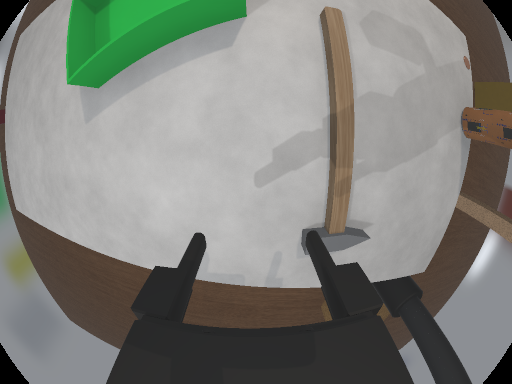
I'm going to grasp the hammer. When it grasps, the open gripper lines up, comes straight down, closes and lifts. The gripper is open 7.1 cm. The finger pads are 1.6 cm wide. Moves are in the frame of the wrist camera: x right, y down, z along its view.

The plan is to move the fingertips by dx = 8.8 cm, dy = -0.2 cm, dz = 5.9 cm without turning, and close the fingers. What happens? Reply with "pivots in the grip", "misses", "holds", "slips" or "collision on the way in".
holds

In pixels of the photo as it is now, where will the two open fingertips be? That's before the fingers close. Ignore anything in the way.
(306, 223) and (363, 219)

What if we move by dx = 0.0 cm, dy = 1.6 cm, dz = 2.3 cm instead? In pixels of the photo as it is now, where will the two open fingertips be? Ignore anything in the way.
(214, 251) and (297, 249)

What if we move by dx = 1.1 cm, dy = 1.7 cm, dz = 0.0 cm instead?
(222, 263) and (318, 260)
